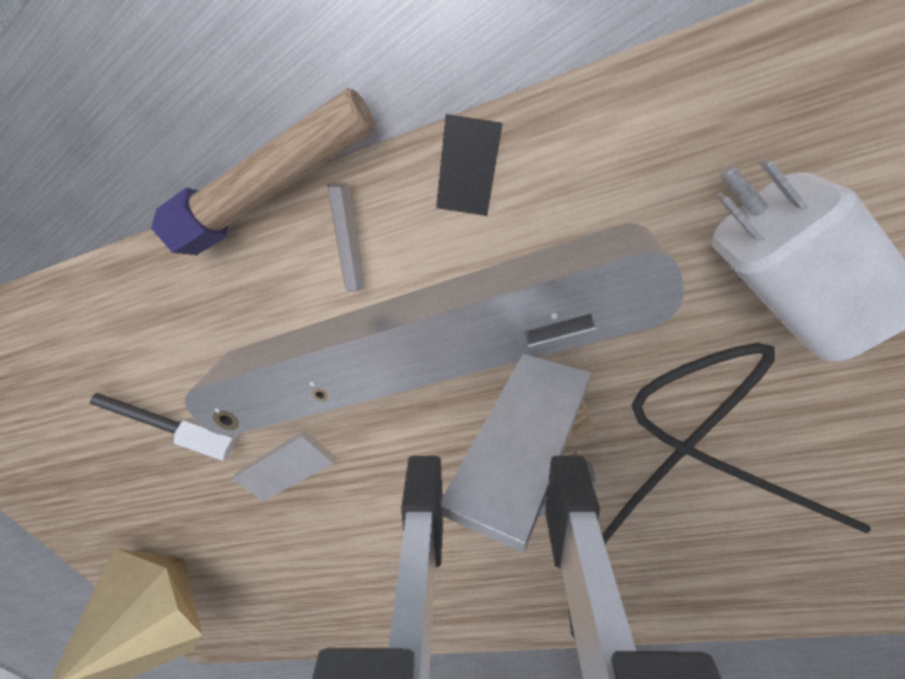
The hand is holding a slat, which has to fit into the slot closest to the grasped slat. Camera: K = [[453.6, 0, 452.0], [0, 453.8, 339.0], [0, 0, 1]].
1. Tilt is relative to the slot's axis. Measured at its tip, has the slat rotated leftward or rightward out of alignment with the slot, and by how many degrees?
Rightward, 22°
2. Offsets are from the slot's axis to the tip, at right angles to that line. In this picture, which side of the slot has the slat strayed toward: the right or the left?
It has strayed toward the left.
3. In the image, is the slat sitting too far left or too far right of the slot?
Left
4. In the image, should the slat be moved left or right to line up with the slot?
Right
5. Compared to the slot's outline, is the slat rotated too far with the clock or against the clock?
with
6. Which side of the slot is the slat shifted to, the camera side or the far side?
The far side, 7.0 mm.
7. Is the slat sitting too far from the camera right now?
Yes
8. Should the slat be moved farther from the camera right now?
No
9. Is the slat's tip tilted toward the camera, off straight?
Yes.
